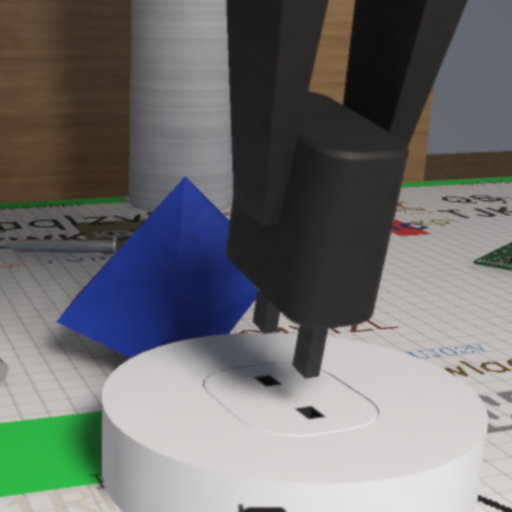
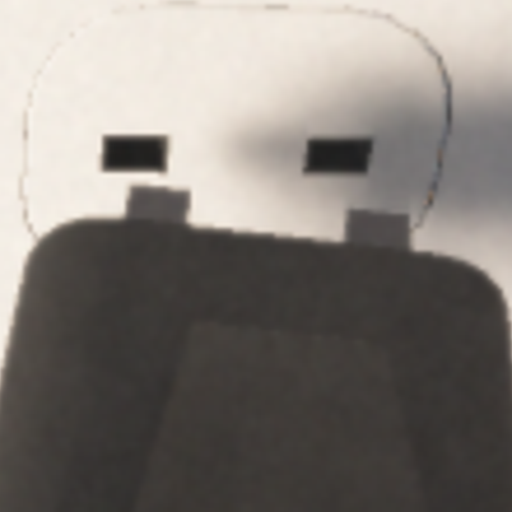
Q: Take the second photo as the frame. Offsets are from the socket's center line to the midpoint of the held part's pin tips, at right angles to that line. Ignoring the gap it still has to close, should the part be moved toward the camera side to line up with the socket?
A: No
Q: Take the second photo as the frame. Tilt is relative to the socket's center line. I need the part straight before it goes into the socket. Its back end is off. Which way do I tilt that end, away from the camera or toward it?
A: Away from the camera.
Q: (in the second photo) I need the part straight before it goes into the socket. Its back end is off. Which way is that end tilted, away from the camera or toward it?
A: Toward the camera.
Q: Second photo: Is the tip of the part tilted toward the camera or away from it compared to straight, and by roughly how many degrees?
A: Away from the camera, 3.6°
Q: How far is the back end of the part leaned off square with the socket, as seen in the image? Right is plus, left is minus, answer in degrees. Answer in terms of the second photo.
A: -10.4°
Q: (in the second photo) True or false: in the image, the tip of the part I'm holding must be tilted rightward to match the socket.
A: False
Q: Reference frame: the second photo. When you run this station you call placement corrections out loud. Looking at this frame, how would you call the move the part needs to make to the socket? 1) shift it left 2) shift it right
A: 1
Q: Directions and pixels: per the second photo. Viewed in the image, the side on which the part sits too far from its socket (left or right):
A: Right
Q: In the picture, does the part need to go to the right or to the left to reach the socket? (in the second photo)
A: It needs to go to the left.
